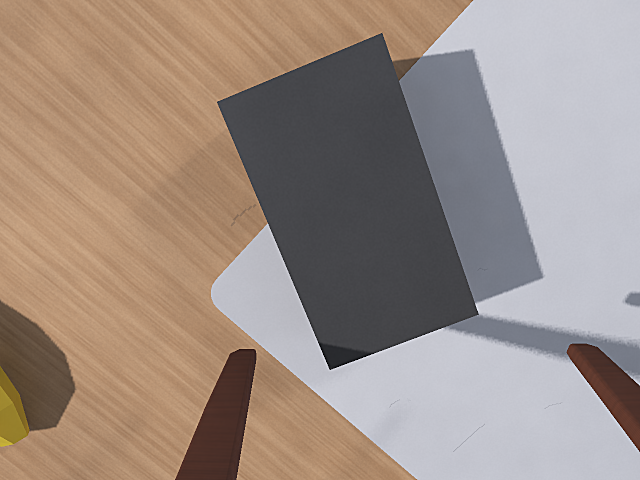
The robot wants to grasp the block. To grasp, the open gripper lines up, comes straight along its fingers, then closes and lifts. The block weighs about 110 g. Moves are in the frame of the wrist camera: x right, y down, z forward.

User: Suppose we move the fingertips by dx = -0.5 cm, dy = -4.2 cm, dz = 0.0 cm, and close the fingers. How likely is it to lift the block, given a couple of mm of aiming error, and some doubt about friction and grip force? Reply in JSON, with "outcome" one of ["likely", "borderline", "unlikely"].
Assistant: {"outcome": "borderline"}
